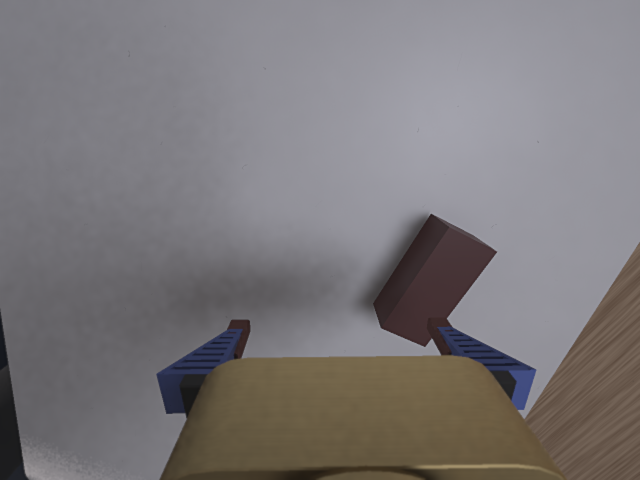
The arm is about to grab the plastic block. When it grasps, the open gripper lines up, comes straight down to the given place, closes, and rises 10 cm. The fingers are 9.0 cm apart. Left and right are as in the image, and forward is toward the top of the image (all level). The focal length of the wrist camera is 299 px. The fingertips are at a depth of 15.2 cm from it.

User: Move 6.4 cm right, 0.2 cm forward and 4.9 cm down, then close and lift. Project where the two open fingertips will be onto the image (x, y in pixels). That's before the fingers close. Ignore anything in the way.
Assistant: (362, 277) and (498, 276)

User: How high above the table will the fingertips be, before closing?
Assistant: 1.7 cm

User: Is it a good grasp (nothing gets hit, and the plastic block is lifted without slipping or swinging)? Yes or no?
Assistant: Yes
